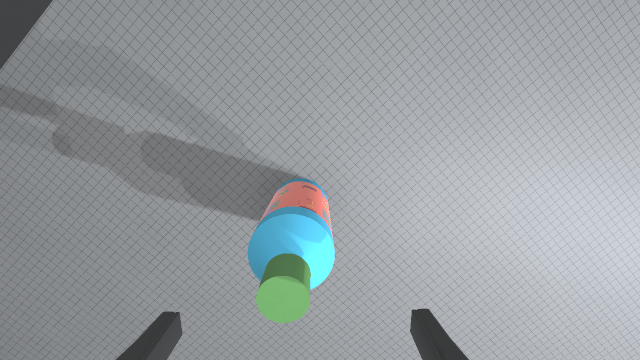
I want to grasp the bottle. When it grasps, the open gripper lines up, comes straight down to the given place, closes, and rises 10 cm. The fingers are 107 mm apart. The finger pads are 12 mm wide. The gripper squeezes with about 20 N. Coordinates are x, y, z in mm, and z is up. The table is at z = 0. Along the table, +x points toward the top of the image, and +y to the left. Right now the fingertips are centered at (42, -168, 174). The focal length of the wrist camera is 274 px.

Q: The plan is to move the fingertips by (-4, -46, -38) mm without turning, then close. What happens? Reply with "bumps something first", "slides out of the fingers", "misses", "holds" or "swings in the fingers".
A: bumps something first
